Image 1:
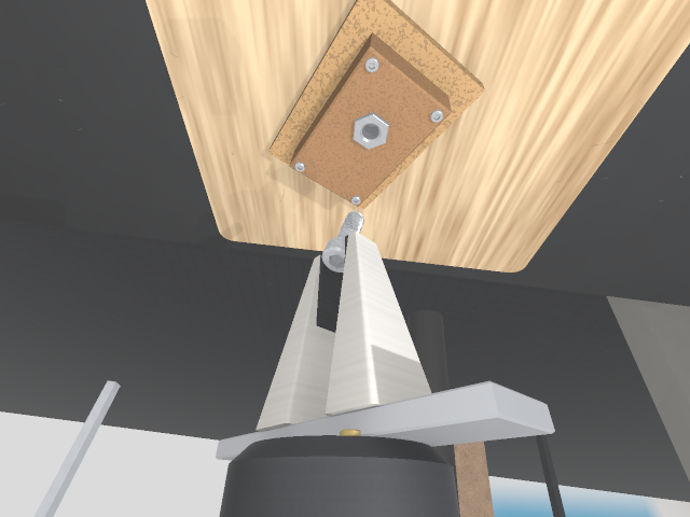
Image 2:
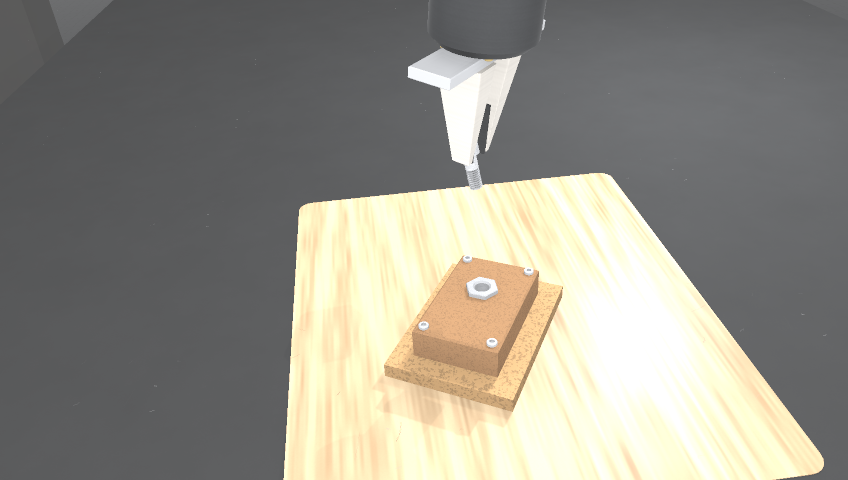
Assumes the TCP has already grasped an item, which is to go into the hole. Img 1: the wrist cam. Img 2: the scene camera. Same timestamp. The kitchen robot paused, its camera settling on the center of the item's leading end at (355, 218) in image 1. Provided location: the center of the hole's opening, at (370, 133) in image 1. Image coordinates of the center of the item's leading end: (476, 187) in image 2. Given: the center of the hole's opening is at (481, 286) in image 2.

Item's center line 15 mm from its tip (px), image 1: (346, 240)
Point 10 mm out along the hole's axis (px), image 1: (369, 142)
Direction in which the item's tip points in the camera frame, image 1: [0.26, -0.64, 0.72]
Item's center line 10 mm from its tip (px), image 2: (472, 172)
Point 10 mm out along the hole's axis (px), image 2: (481, 273)
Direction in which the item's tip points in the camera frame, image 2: [0.23, 0.87, 0.44]
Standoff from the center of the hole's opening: 71.6 mm
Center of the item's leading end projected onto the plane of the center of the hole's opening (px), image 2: (477, 285)
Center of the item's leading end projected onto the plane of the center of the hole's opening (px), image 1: (366, 129)

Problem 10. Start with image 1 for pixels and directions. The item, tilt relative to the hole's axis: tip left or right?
Right

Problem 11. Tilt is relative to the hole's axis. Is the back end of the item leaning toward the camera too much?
Yes

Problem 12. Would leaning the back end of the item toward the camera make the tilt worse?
Yes

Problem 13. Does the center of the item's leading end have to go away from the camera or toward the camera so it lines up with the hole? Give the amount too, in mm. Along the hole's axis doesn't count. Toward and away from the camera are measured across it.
1.7 mm away
